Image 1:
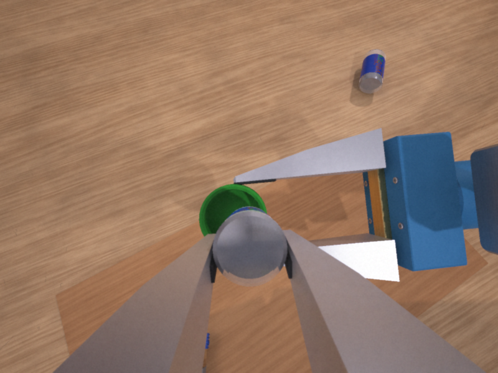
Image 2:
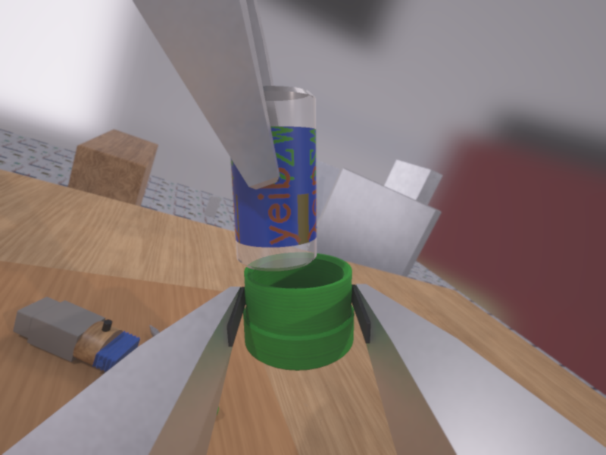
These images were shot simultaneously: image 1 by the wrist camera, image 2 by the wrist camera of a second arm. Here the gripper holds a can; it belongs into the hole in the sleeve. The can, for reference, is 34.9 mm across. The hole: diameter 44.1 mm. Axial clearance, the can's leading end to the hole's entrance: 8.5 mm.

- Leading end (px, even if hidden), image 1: (249, 230)
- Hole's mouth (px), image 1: (233, 218)
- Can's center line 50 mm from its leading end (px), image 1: (249, 242)
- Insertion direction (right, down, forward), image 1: [-0.01, 0.04, 1.00]
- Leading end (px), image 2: (277, 258)
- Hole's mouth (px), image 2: (298, 268)
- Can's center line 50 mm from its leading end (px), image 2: (273, 141)
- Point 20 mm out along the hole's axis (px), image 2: (297, 227)
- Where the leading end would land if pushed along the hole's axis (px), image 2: (277, 277)
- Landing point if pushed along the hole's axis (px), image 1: (248, 229)

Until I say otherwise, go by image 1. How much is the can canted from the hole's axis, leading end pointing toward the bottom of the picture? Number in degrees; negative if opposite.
-0.2

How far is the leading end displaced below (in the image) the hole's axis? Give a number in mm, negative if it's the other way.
8.1

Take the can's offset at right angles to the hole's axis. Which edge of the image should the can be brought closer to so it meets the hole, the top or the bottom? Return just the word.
top
